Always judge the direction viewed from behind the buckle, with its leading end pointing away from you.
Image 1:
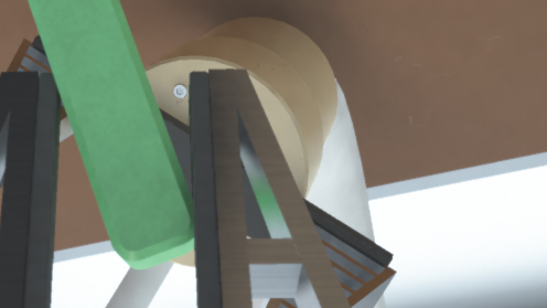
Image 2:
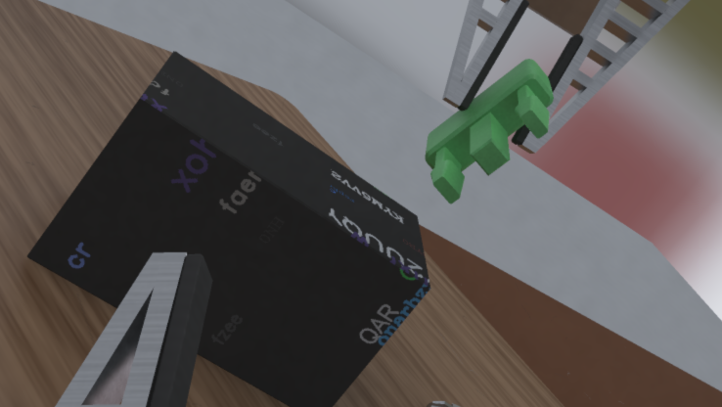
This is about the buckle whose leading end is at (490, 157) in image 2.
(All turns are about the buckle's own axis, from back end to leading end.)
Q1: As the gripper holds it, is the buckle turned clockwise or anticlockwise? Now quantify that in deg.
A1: 19.1° anticlockwise

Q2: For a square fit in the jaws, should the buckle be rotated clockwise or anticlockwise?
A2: clockwise

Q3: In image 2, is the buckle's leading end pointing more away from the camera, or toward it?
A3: toward

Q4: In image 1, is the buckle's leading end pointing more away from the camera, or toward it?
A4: away
